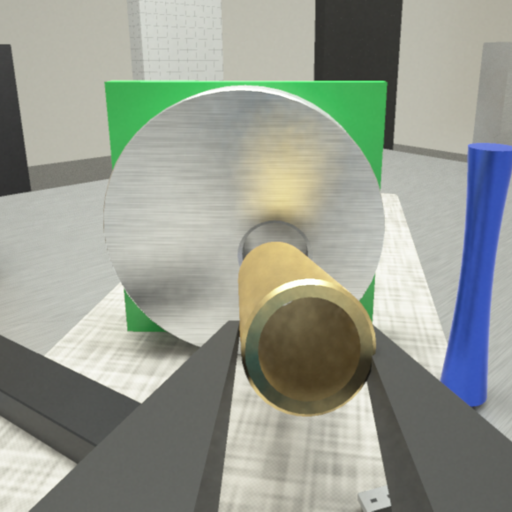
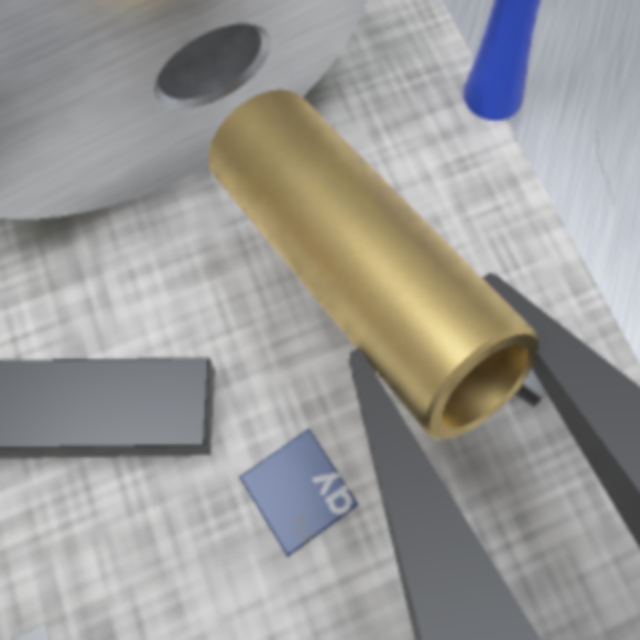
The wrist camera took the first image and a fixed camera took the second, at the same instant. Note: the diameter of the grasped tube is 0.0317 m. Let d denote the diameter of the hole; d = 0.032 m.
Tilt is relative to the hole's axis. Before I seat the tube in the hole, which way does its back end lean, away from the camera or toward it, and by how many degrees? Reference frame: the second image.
Toward the camera, by 15 degrees.

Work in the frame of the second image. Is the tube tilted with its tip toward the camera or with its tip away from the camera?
It's tilted 15° with its tip away from the camera.

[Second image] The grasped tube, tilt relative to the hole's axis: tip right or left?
left

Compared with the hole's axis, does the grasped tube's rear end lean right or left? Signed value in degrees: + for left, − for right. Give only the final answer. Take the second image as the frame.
-9

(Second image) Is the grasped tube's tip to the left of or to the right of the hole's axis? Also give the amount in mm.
right, 0.9 mm

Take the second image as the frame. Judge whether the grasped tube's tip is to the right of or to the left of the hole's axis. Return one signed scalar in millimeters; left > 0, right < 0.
-0.9

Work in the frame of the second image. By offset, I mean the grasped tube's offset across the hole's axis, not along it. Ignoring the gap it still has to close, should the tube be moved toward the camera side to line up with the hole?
No

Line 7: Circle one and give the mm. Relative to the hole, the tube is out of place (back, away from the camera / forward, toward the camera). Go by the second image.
Forward, toward the camera, 0.9 mm

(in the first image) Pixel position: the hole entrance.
(274,255)

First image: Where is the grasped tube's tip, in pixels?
(275,279)

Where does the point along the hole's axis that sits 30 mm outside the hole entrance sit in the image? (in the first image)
(273,284)

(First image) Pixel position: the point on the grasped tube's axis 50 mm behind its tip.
(288,306)

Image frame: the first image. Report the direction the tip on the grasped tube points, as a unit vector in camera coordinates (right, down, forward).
[-0.09, 0.02, 1.00]

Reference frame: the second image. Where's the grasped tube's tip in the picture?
(260,139)

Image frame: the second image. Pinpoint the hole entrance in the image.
(214,67)

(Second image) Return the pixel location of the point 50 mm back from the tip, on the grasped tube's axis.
(368,257)

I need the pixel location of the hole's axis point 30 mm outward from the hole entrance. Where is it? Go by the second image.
(263,151)

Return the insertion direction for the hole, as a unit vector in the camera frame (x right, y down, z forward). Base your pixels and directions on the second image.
[-0.50, -0.76, 0.40]

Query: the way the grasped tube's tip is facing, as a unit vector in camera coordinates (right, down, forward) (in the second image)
[-0.57, -0.55, 0.60]

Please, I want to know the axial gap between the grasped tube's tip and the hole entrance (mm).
26.9 mm

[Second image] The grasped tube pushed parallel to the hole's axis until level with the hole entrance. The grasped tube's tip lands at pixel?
(216,64)

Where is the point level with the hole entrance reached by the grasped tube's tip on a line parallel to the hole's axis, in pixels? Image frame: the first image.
(276,254)
